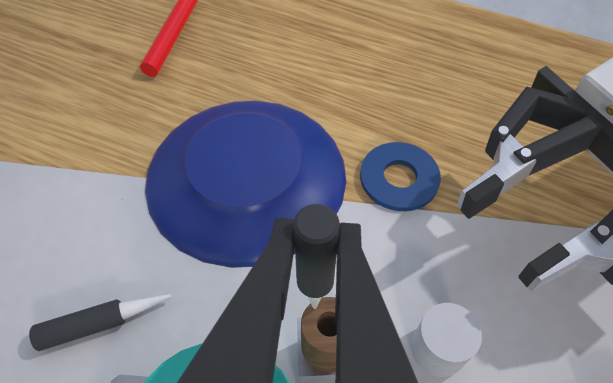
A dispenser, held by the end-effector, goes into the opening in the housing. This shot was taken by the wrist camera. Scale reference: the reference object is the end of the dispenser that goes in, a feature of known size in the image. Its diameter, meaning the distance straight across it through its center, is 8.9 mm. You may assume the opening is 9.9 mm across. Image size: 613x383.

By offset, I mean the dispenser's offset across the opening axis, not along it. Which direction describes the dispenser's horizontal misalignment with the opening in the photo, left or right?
Left

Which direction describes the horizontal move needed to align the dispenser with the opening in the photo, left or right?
Right

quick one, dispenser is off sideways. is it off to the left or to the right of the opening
to the left

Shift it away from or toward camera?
Toward

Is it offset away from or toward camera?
Away
